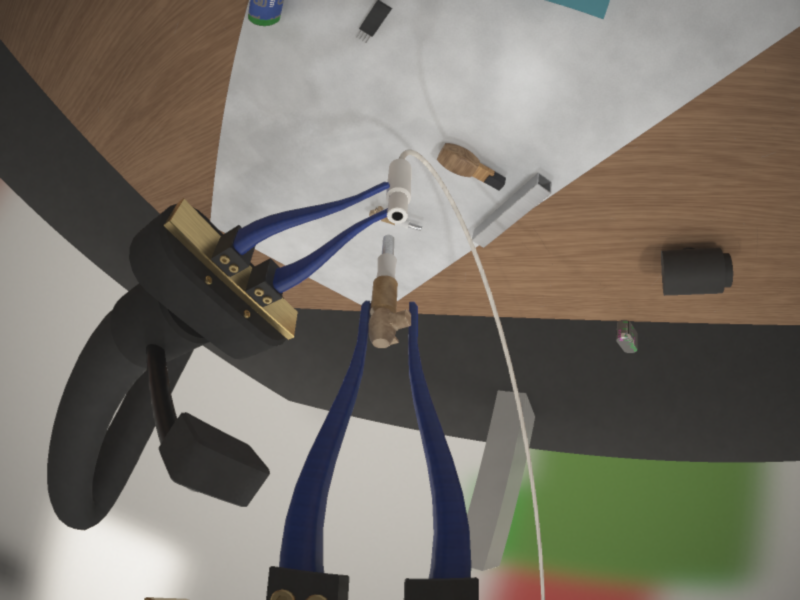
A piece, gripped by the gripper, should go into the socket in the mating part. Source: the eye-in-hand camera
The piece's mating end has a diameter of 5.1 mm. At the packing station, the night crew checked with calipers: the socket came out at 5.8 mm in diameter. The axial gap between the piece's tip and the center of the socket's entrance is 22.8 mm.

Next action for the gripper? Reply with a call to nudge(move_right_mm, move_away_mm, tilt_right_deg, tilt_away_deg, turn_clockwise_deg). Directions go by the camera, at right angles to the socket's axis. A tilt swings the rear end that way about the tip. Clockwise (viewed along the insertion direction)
nudge(3.1, 5.0, 0, 0, 0)
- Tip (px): (388,238)
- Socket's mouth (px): (397,216)
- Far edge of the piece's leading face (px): (388,243)
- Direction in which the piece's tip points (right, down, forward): [0.03, -0.76, 0.65]
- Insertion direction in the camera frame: [0.03, -0.76, 0.65]
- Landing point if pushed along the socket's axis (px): (391,207)
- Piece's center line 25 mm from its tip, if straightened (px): (385,281)
